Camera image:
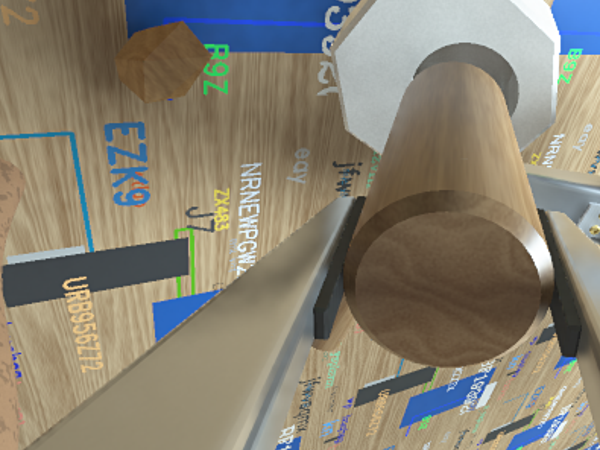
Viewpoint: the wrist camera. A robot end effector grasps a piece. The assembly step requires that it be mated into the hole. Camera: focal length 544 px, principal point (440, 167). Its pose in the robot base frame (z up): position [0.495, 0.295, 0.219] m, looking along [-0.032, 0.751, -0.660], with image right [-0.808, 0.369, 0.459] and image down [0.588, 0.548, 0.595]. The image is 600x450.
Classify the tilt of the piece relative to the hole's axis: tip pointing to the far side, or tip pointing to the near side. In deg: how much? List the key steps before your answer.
If it were straight, the piece would be seen about 28° from end-on
It's seen about 17° from end-on
Its tail end leans 28 - 17 = 11° to the near side, so its tip points to the far side
Answer: 11° to the far side
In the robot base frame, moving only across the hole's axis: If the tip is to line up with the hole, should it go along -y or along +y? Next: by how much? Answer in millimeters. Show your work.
Move right ≈ 3.0 mm, along [-0.78, 0.37, 0.51]
Move to the far side ≈ 1.6 mm, along [0.49, 0.87, 0.11]
y: 3.0 × 0.37 + 1.6 × 0.87 = 2.5 mm
Answer: 2.5 mm +y
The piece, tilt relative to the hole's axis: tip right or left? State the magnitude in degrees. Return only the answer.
1° left
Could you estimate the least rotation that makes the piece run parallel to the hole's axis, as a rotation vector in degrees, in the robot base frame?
[-8, 5, 6]
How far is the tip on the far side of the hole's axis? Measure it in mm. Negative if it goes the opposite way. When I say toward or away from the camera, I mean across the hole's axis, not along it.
-1.6
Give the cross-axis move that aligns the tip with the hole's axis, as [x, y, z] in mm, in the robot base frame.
[-1.5, 2.5, 1.7]
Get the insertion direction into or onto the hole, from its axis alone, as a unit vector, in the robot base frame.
[-0.40, 0.33, -0.86]
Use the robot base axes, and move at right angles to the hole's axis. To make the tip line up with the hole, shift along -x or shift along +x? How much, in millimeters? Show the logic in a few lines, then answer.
Move right ≈ 3.0 mm, along [-0.78, 0.37, 0.51]
Move to the far side ≈ 1.6 mm, along [0.49, 0.87, 0.11]
x: 3.0 × -0.78 + 1.6 × 0.49 = -1.6 mm
Answer: 1.6 mm -x
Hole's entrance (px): (464, 94)
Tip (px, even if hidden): (453, 112)
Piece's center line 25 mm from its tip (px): (452, 144)
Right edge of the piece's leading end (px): (498, 114)
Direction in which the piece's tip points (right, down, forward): [0.03, -0.38, 0.92]
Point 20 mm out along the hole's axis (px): (463, 128)
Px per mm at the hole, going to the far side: 3.1
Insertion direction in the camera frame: [0.05, -0.56, 0.83]
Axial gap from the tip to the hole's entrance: 14.6 mm
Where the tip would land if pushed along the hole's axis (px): (454, 88)
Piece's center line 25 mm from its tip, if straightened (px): (449, 163)
